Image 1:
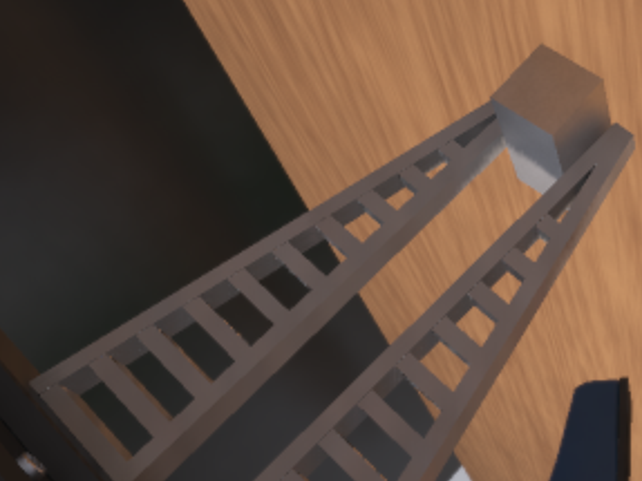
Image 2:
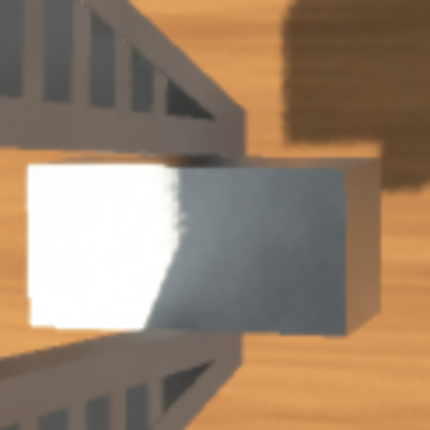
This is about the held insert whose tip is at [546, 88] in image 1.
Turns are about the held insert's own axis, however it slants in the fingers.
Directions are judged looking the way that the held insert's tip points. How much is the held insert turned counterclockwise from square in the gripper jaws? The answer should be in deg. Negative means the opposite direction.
-5
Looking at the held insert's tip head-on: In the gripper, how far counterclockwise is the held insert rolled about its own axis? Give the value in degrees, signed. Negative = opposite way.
5
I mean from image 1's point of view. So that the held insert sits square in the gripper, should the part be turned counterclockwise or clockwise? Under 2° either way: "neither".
Clockwise
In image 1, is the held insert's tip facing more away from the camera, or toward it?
Toward
